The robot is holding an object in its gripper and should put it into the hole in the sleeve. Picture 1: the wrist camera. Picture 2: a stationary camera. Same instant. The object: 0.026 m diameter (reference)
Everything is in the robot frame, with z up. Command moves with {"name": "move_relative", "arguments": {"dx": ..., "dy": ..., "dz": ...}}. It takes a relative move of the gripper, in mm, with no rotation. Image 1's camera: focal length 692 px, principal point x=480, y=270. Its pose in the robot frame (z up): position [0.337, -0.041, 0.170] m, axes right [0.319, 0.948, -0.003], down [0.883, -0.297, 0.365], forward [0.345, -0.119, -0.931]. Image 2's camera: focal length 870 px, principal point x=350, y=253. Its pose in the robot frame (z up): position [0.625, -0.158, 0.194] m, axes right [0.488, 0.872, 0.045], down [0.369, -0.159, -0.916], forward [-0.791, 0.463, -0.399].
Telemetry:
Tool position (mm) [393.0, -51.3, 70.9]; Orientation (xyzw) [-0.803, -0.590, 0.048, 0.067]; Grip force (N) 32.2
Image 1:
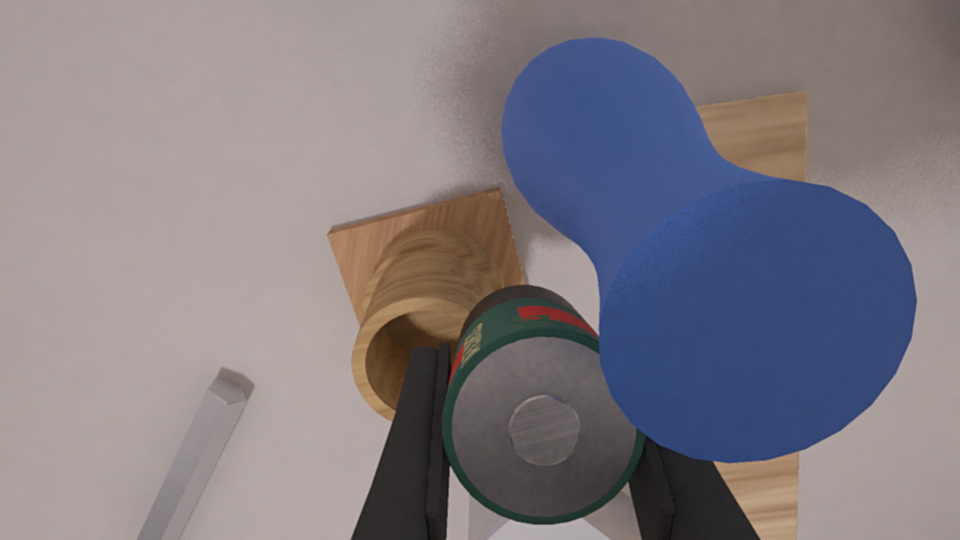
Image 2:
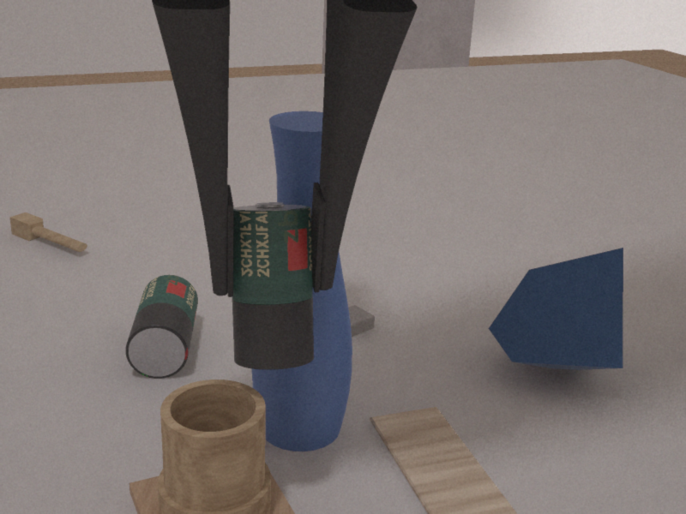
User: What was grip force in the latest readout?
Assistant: 32.2 N
